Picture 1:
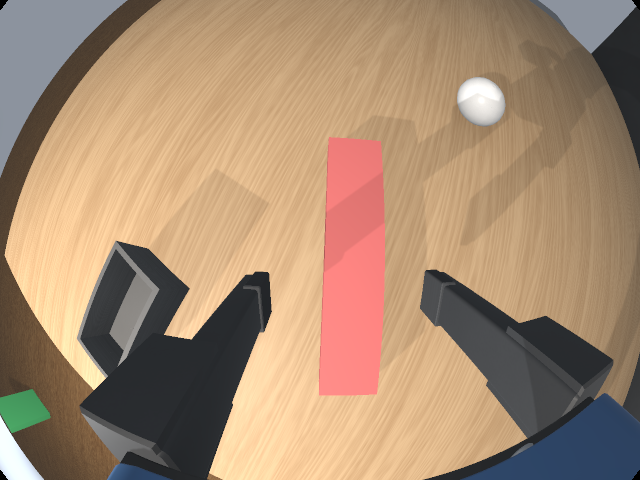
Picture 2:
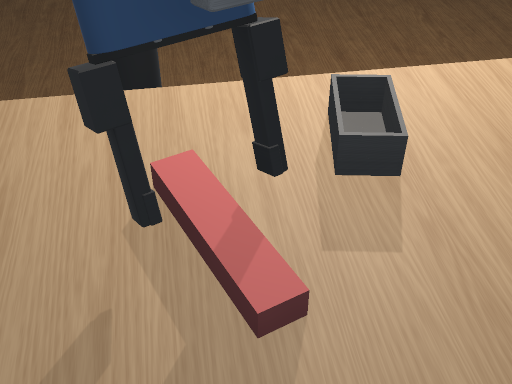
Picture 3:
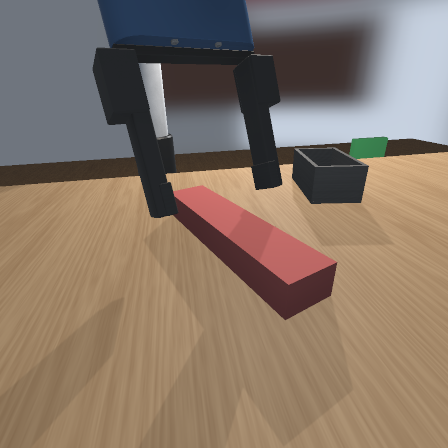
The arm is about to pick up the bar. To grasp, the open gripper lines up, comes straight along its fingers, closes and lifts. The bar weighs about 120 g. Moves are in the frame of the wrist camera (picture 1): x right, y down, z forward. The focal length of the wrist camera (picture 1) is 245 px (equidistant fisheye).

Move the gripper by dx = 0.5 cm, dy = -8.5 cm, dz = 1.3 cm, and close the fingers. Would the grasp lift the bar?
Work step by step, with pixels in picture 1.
Open fingertips: [285, 147] and [418, 152]
Their height above the table: 3.2 cm
Way in: clear.
Between the pads: nothing. They close 0.6 cm short of it.
Answer: No

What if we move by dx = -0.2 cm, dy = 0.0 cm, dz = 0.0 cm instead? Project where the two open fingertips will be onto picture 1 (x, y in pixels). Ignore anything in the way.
[267, 292] and [419, 290]

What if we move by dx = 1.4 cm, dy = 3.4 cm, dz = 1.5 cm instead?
[299, 340] and [428, 334]

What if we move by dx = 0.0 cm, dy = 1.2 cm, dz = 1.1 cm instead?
[274, 309] and [414, 306]

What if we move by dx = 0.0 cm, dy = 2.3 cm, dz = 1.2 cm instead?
[275, 325] and [412, 321]

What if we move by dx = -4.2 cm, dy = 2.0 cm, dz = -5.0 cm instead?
[156, 355] and [364, 372]

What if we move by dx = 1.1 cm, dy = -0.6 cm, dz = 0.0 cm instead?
[289, 281] and [438, 278]

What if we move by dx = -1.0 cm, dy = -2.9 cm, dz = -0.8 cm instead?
[247, 239] and [412, 239]
